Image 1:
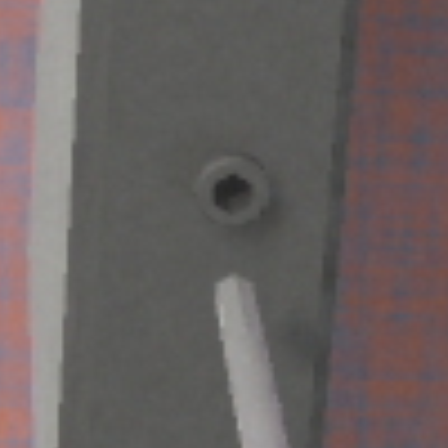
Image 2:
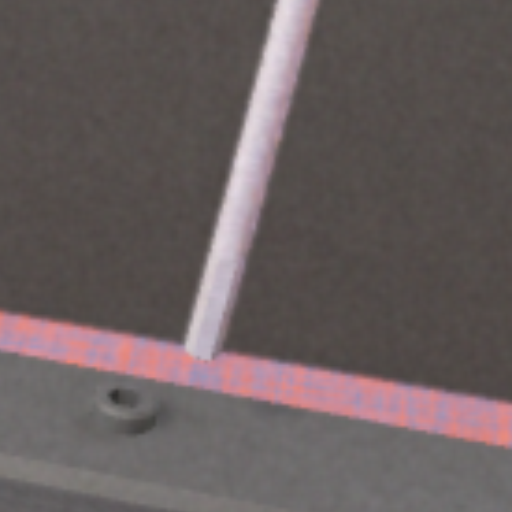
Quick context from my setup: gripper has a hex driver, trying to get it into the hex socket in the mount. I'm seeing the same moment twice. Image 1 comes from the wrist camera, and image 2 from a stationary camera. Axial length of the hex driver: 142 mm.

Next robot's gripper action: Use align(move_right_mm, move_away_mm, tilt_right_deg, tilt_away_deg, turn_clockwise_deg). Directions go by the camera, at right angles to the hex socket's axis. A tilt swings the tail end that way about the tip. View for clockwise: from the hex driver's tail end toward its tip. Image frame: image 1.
align(1.4, -5.6, 0, -5, 2)
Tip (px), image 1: [233, 291]
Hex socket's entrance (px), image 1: [232, 194]
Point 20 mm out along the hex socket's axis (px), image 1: [252, 289]
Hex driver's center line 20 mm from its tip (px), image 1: [258, 416]
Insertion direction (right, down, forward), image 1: [-0.22, -0.36, 0.91]
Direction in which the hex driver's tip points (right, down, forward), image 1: [-0.23, -0.43, 0.87]
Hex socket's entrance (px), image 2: [126, 397]
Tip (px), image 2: [201, 353]
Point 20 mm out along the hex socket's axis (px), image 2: [159, 197]
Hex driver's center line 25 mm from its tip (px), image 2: [271, 96]
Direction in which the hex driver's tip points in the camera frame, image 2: [-0.17, 0.87, 0.47]
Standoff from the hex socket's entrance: 5.8 mm
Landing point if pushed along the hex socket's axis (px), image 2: [191, 409]
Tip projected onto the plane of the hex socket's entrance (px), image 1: [228, 264]
